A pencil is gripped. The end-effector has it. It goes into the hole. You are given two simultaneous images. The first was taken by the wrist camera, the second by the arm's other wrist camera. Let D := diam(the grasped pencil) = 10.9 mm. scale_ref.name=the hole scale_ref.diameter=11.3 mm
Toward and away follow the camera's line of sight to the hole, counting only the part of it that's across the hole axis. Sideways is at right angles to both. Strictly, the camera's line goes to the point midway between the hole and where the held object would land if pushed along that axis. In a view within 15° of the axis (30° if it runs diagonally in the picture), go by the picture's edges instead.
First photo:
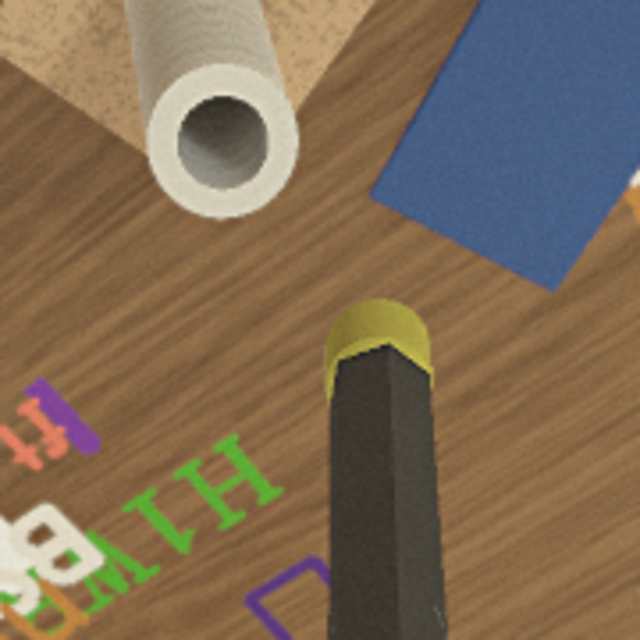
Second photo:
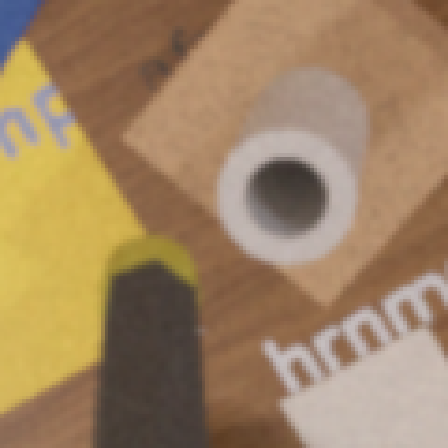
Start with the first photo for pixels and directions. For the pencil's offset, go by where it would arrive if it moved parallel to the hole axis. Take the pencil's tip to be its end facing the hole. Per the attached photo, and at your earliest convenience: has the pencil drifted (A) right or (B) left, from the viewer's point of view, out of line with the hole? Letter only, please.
A

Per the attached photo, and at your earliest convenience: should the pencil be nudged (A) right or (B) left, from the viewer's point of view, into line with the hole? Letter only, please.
B

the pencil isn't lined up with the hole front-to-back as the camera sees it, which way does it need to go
forward, toward the camera

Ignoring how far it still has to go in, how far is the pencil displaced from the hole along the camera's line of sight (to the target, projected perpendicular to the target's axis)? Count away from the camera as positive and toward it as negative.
+4.5 mm

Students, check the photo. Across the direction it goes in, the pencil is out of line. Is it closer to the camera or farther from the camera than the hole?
Farther

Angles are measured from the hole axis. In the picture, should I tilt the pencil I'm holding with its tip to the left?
Yes
